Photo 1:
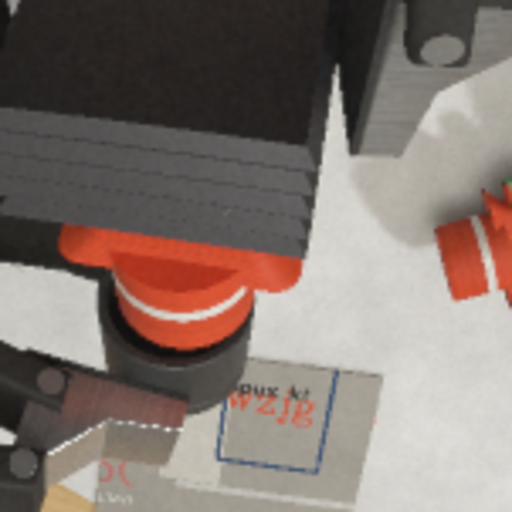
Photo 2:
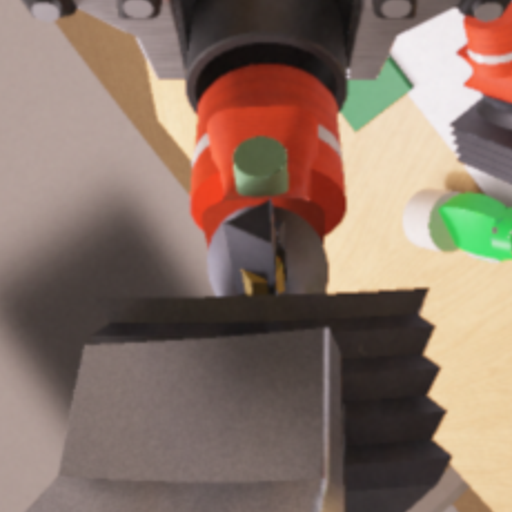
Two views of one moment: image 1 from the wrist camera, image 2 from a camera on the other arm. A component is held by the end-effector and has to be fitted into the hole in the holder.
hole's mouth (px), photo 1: [175, 296]
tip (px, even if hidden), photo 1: [186, 290]
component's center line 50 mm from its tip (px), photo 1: [172, 94]
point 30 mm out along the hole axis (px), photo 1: [175, 199]
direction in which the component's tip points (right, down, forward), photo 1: [0.03, 0.51, 0.86]
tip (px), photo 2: [267, 113]
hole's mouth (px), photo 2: [266, 94]
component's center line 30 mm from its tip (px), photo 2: [269, 273]
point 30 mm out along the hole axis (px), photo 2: [264, 255]
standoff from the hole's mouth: 3 mm
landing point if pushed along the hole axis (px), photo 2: [267, 101]
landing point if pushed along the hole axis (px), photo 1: [186, 297]
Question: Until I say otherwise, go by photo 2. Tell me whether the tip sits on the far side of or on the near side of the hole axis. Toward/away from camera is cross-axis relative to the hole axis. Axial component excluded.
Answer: far side
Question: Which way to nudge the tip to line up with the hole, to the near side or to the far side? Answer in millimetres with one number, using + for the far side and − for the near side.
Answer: -2
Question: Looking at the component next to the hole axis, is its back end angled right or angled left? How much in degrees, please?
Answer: right, 1°
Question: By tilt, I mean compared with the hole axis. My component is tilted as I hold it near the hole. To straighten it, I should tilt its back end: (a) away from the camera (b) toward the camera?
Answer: a
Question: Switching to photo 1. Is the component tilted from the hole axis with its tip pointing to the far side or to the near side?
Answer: near side
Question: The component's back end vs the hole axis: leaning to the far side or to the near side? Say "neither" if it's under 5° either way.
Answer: neither
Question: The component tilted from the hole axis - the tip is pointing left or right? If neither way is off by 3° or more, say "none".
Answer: none
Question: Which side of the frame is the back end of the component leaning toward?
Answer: Left
